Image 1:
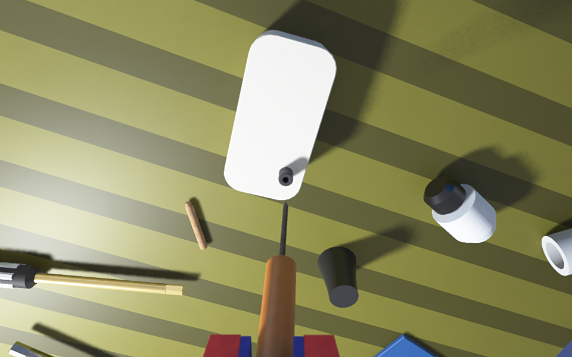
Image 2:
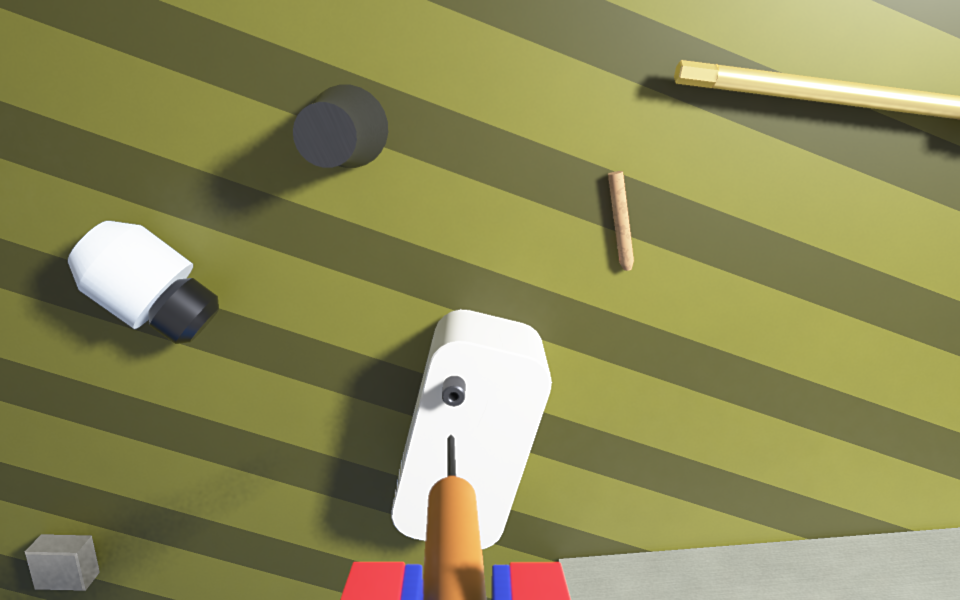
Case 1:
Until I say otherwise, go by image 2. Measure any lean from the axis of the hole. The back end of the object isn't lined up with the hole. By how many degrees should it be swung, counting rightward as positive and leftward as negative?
-2.0°
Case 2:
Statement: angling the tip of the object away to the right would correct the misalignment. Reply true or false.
true
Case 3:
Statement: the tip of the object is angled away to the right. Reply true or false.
false
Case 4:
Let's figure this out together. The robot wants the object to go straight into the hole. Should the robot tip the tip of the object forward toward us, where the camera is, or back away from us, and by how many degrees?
Forward toward us, 9.9 degrees.
